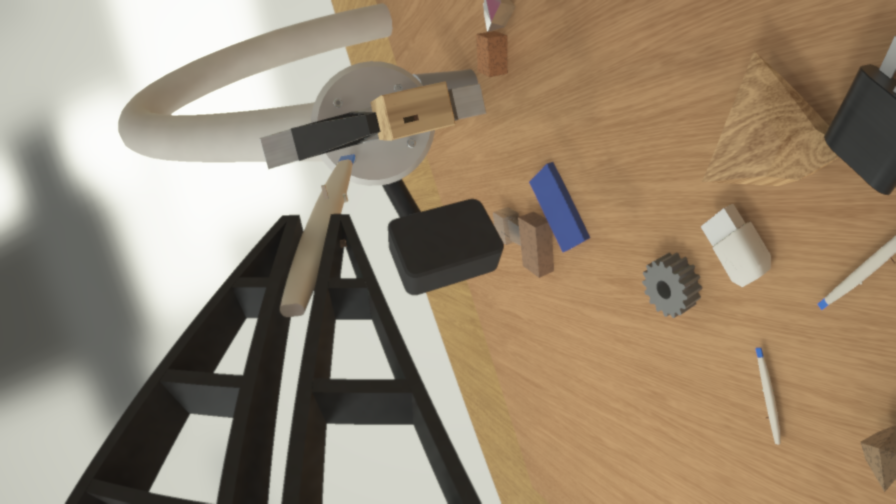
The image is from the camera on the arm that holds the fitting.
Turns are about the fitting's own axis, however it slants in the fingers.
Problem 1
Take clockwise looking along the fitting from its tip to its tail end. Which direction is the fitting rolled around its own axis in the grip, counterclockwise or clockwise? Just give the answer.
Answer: Clockwise
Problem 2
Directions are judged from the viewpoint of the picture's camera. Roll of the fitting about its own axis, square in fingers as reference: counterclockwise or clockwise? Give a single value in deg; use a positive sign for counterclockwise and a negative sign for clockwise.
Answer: 9
